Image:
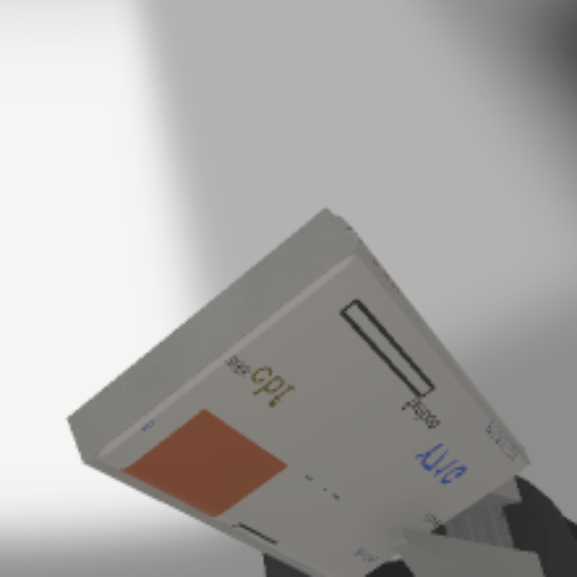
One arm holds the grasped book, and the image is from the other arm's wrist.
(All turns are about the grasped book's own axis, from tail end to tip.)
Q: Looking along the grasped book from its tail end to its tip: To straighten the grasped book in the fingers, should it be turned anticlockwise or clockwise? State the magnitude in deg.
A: 22° anticlockwise
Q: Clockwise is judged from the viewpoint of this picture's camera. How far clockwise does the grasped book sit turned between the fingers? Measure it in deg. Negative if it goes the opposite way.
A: -22
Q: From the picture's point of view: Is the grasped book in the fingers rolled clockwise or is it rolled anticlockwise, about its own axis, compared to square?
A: Anticlockwise
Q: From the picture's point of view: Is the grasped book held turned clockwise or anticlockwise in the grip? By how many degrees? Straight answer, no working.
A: 22° anticlockwise
